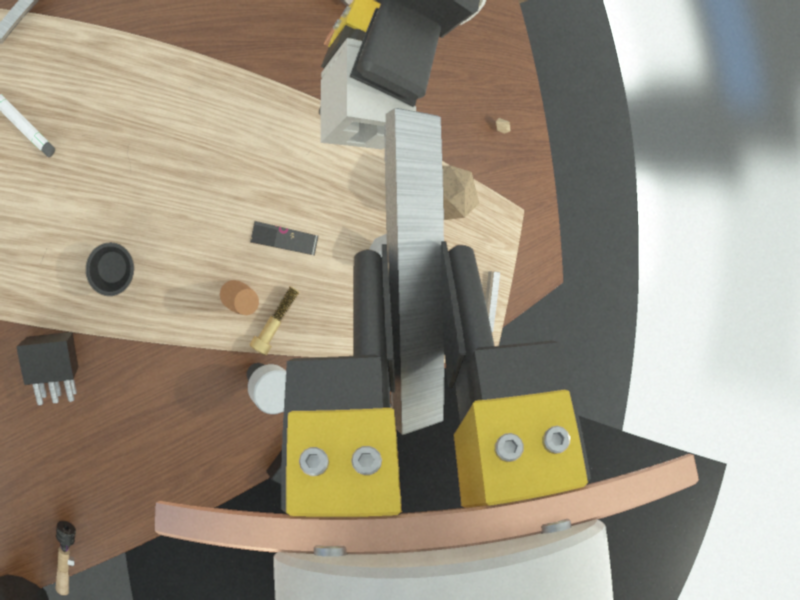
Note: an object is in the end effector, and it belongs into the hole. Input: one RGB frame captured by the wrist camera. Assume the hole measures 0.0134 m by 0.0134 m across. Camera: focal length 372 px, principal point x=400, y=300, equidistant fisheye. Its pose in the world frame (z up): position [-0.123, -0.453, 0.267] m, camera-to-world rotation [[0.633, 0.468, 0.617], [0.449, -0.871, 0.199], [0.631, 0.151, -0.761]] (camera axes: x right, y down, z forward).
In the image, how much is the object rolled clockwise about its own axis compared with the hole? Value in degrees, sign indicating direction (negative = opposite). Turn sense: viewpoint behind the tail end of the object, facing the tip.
1.1
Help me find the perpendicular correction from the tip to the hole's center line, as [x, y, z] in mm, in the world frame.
[2.3, -1.0, -16.9]
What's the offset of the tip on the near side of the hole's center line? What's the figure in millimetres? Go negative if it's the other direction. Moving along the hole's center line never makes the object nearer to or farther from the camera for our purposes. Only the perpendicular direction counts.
14
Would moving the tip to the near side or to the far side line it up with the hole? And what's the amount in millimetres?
14 mm to the far side
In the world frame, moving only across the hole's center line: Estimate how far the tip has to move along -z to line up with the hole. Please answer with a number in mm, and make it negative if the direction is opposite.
17
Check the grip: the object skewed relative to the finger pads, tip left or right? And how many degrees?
1.8° right
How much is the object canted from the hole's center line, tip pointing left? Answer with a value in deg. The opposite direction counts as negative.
-1.0
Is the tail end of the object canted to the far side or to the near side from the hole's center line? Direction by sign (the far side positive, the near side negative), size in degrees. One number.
5.8
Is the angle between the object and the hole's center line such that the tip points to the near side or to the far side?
Near side
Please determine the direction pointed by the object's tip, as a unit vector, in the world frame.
[-0.58, 0.81, -0.03]
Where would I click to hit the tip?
x=403, y=118
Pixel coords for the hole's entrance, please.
x=366, y=134
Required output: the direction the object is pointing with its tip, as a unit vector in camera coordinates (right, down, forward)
[-0.02, -0.98, -0.17]
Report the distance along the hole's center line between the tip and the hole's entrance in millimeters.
2 mm
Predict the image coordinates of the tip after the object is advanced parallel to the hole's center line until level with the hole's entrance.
x=403, y=111
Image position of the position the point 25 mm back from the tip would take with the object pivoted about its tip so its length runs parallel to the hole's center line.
x=409, y=224
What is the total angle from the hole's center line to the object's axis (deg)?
5.9
